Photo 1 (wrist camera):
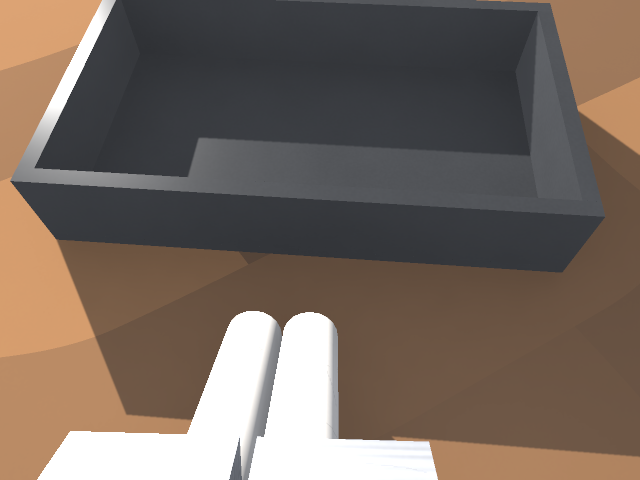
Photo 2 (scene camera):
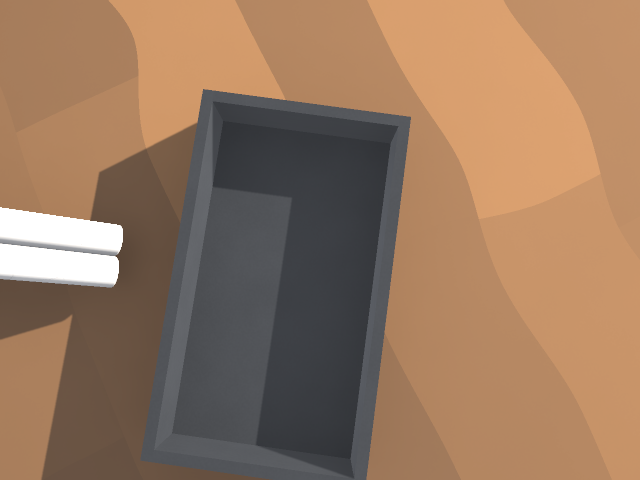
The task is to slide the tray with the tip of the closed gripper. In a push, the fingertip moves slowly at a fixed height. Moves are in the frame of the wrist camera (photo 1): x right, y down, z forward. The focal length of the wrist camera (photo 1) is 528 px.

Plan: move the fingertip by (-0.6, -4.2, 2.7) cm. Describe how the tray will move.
It slides, and turns clockwise by about 5° (seen from above).

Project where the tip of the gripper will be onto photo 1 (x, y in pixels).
(268, 165)

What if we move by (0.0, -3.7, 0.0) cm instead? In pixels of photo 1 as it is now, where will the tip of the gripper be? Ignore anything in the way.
(282, 169)

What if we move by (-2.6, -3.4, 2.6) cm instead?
(192, 194)

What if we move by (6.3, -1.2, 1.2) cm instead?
(551, 281)
